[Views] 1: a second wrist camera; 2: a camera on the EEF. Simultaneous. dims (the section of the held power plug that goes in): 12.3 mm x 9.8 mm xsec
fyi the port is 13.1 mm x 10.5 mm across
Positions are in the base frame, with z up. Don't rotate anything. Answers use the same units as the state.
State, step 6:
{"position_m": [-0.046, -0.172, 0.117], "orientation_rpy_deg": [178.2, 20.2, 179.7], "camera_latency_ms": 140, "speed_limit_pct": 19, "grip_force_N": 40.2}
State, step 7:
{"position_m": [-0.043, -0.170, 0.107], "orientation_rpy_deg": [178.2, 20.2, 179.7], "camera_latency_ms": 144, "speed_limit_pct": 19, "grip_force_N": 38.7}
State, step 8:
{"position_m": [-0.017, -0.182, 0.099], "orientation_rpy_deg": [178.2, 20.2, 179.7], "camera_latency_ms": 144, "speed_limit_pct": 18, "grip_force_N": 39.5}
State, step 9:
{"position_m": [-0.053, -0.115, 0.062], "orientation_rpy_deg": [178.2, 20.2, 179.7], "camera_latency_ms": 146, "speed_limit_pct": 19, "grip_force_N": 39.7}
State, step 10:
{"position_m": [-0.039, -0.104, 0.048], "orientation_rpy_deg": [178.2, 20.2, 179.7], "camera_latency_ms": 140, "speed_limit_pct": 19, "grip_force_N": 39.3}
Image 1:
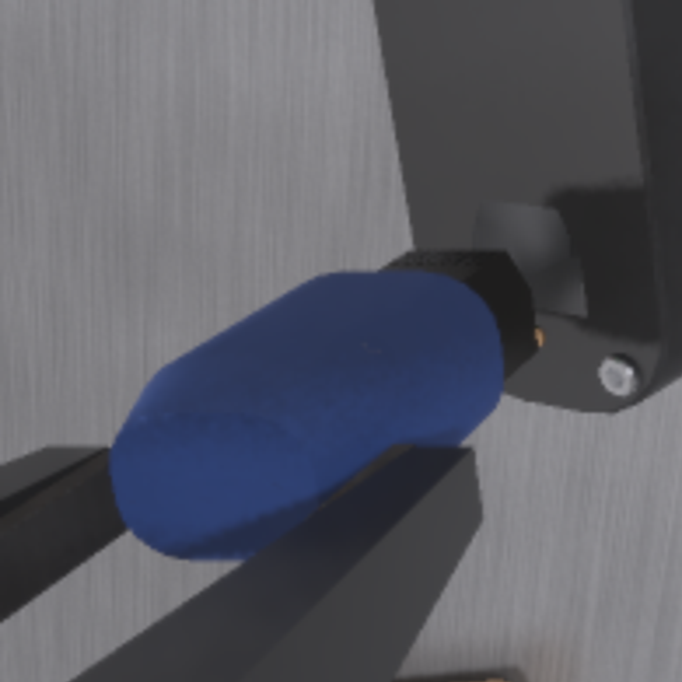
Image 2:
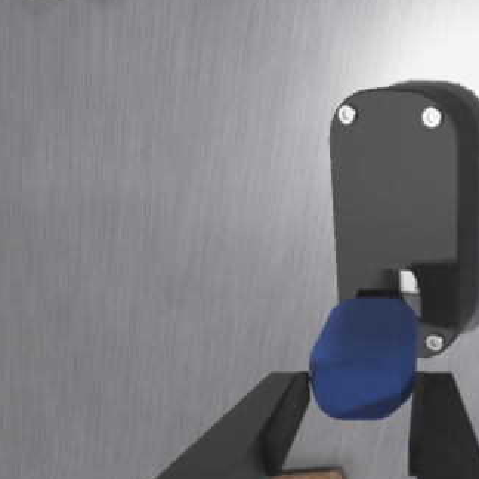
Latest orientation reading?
[178.2, 20.2, 179.7]

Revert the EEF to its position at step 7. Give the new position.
[-0.043, -0.170, 0.107]

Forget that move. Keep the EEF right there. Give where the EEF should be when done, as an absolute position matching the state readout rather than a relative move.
[-0.039, -0.104, 0.048]

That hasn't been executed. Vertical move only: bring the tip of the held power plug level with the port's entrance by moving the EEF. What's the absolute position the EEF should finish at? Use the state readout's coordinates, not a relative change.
[-0.039, -0.104, 0.041]
